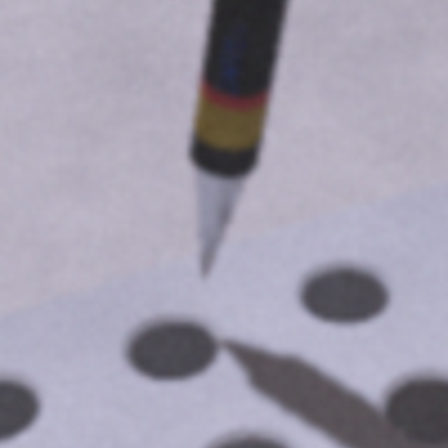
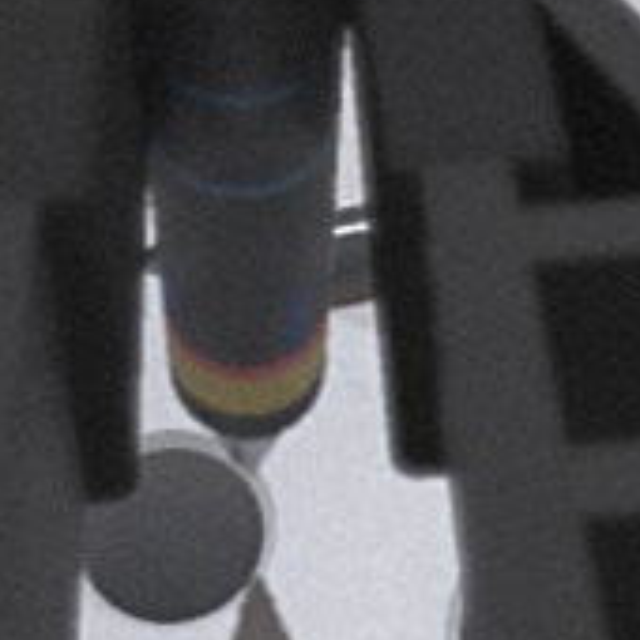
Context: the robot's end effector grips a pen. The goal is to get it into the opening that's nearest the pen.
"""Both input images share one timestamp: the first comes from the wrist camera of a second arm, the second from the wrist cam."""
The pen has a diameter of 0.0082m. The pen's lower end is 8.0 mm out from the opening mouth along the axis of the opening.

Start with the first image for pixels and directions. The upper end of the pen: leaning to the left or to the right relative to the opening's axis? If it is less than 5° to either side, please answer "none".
Right
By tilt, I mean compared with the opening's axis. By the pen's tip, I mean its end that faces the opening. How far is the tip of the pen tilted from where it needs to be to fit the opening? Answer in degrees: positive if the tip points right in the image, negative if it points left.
-10°
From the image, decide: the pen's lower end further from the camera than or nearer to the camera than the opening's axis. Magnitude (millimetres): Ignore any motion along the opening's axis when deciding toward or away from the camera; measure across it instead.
3 mm further
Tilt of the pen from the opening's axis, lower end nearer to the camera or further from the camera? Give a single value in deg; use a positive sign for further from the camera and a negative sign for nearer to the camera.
5
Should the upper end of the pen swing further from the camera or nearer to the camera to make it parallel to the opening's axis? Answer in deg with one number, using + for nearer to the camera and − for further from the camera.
-5
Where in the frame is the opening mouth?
(173, 346)
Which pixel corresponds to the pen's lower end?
(204, 277)
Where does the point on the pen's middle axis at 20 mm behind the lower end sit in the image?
(224, 152)
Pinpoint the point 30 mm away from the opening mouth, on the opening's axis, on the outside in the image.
(154, 148)
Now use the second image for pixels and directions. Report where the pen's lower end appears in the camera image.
(249, 469)
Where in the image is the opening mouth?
(169, 528)
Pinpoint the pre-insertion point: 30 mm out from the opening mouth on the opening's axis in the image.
(105, 280)
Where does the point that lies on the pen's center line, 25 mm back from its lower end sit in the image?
(246, 328)
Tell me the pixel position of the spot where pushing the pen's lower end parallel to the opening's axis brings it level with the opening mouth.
(261, 528)
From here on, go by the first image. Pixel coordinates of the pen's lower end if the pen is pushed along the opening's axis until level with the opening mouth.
(208, 326)
